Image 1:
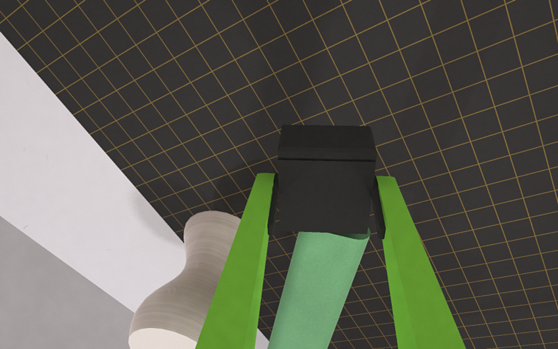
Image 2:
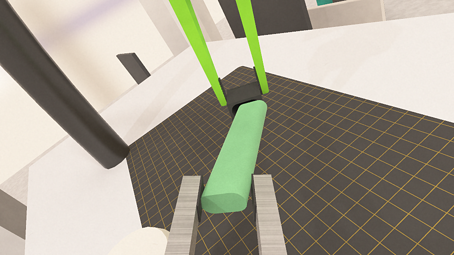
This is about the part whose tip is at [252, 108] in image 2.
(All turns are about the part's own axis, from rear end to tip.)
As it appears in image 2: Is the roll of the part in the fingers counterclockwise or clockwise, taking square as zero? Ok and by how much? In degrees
counterclockwise, 20 deg
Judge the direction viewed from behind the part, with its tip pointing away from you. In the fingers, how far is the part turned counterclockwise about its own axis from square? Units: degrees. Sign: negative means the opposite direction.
+20
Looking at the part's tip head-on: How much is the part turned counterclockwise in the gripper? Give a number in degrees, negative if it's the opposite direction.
-20
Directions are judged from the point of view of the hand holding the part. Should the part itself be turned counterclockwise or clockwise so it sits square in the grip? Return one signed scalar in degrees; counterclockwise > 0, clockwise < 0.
-20
